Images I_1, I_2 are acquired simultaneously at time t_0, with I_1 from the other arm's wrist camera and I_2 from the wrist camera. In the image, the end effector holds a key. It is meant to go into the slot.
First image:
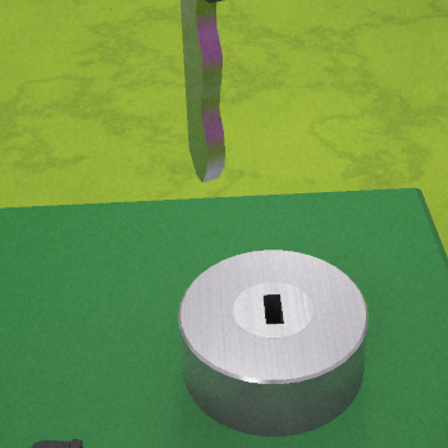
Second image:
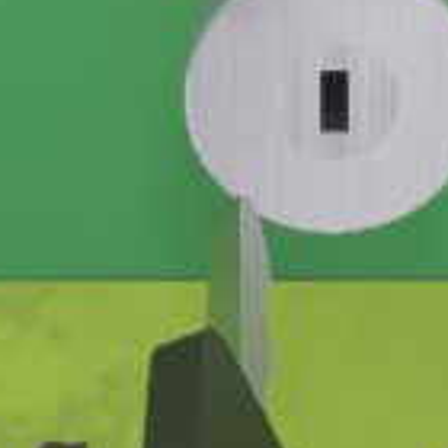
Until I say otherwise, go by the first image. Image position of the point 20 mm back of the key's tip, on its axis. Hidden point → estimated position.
(202, 43)

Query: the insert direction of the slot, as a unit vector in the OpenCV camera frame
[0.01, 0.80, 0.60]

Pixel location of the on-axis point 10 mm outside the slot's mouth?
(273, 259)

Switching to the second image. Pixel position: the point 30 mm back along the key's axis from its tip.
(241, 441)

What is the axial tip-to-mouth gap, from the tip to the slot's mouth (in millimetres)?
24.9 mm

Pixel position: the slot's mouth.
(334, 101)

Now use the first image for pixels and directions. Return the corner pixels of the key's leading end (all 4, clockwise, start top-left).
(196, 175), (213, 170), (219, 177), (202, 183)

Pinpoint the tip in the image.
(207, 176)

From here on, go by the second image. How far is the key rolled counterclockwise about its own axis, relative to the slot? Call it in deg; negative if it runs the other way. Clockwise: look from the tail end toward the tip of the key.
23.2

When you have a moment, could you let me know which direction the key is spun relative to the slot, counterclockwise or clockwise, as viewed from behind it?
Counterclockwise

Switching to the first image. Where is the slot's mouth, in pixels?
(273, 309)

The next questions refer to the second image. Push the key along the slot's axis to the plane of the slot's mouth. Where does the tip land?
(243, 97)

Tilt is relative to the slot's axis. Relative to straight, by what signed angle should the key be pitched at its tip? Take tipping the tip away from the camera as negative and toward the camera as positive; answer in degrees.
-3.0°

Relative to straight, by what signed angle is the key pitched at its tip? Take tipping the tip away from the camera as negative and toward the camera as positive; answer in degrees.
+3.0°

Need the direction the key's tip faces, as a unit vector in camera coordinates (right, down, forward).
[-0.01, -0.41, 0.91]

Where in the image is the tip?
(240, 213)

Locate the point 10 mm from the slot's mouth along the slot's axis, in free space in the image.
(339, 143)

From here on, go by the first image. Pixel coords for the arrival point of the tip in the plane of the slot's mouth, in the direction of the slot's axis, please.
(215, 310)

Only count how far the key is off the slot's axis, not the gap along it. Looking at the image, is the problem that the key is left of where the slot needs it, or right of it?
It's left of it.
